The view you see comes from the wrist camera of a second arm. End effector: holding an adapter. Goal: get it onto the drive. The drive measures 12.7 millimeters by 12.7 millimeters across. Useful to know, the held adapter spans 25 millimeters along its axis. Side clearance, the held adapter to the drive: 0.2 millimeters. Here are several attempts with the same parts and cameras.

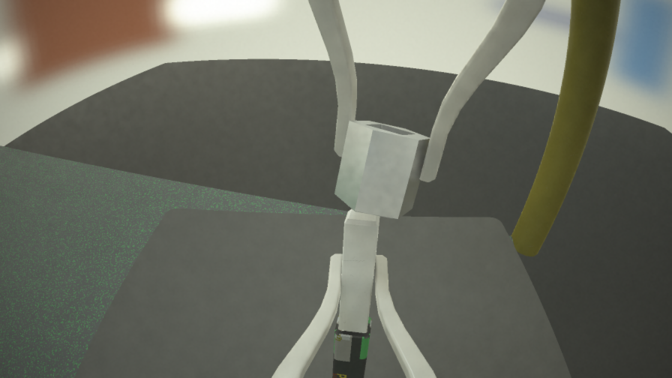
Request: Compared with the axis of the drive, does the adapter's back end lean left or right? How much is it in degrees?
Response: right, 8°

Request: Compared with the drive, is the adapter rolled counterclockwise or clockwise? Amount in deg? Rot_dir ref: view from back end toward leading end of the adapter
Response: clockwise, 23°

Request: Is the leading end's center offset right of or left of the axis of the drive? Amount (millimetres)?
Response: right, 3 mm

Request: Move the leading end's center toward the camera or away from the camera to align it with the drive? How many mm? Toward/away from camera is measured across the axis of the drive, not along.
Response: away, 10 mm
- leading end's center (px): [373, 202]
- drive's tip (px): [363, 215]
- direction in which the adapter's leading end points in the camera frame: [-0.19, 0.93, 0.32]

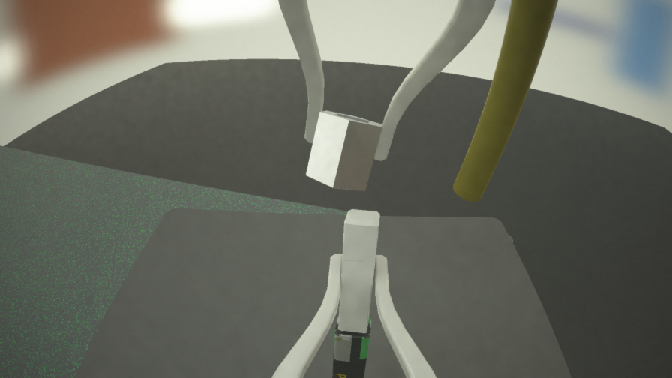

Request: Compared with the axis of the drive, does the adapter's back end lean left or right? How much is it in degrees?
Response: right, 11°

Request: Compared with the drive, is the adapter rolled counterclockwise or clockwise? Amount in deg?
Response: counterclockwise, 1°

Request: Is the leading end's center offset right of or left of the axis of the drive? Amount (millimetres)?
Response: left, 11 mm

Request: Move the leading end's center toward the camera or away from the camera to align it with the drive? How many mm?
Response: toward, 12 mm
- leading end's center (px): [337, 179]
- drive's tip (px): [363, 215]
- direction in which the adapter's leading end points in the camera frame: [-0.23, 0.93, 0.29]

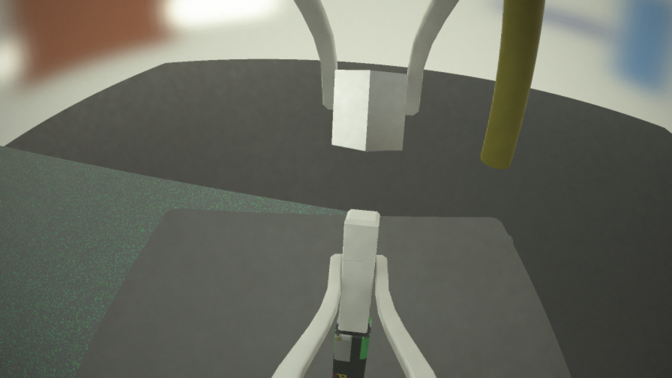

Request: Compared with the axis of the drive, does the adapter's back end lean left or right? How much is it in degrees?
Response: 0°

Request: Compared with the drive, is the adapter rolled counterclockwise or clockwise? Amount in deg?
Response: 0°

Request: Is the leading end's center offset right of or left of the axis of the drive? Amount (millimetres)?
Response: 0 mm

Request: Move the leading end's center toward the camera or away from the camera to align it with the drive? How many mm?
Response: 0 mm
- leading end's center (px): [368, 144]
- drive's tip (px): [363, 215]
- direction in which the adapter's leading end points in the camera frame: [-0.05, 0.95, 0.31]

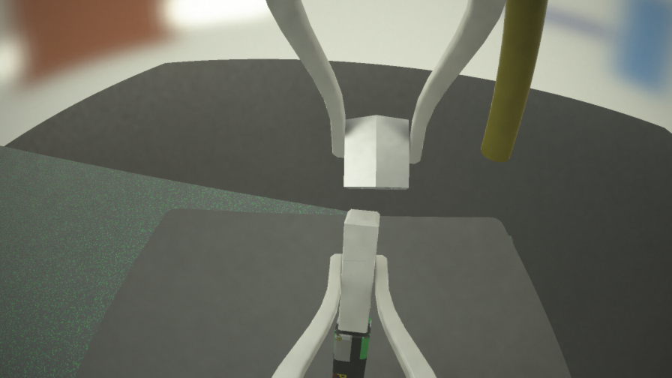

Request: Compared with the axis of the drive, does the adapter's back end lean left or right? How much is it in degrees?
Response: left, 4°

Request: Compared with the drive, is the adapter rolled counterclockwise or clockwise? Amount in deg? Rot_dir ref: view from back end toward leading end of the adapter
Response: 0°

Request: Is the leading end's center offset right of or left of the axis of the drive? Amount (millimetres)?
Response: right, 4 mm

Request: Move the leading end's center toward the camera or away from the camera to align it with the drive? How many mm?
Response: toward, 5 mm
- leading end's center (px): [376, 188]
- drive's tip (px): [363, 215]
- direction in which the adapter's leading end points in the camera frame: [-0.02, 1.00, -0.01]

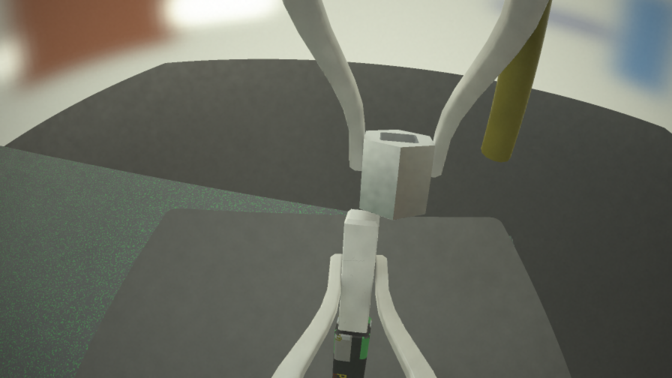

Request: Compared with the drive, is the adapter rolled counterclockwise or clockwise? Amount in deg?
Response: counterclockwise, 1°

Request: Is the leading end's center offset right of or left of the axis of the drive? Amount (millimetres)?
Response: right, 11 mm
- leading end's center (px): [392, 203]
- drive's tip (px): [363, 215]
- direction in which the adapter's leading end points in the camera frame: [-0.04, 0.92, 0.38]

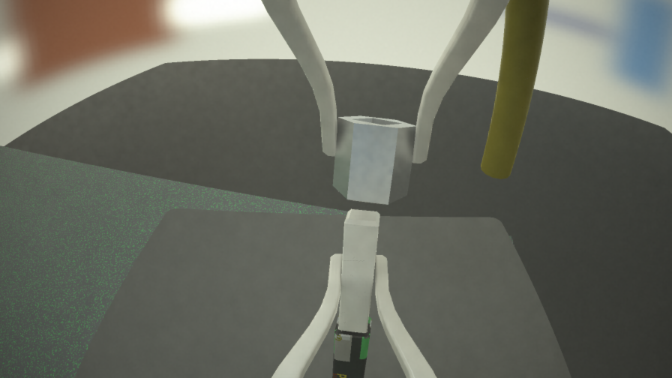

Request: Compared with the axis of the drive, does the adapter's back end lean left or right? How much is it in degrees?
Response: right, 2°

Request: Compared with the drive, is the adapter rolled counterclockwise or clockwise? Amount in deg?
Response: clockwise, 30°

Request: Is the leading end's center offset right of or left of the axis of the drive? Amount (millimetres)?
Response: right, 2 mm

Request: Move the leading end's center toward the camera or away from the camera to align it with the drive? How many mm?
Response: away, 2 mm
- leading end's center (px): [369, 191]
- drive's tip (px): [363, 215]
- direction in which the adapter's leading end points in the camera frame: [-0.08, 0.94, 0.33]

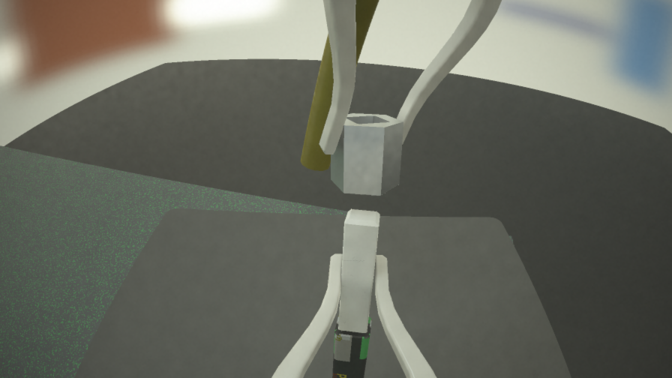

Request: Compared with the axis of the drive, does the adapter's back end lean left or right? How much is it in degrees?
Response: left, 2°

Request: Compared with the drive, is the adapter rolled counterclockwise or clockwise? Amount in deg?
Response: counterclockwise, 30°

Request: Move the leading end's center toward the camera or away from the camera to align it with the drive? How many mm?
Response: toward, 10 mm
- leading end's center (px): [364, 182]
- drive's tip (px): [363, 215]
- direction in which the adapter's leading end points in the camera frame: [-0.01, 0.91, 0.40]

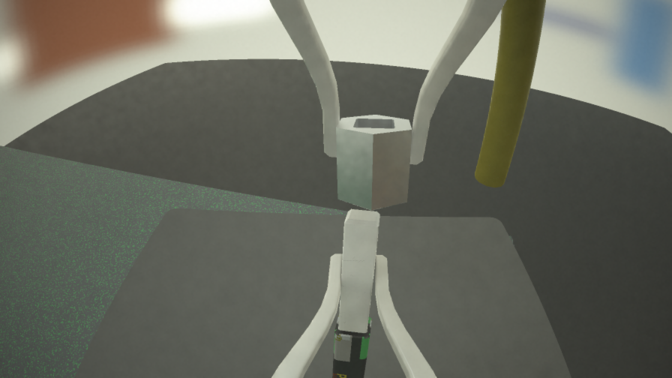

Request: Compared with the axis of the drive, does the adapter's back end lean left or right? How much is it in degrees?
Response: left, 3°

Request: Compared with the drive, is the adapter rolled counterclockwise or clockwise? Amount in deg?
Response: counterclockwise, 1°

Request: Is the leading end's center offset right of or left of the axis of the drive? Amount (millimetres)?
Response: right, 3 mm

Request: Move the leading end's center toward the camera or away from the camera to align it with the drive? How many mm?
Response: away, 3 mm
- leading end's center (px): [373, 192]
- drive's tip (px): [363, 215]
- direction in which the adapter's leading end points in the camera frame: [0.02, 0.90, 0.43]
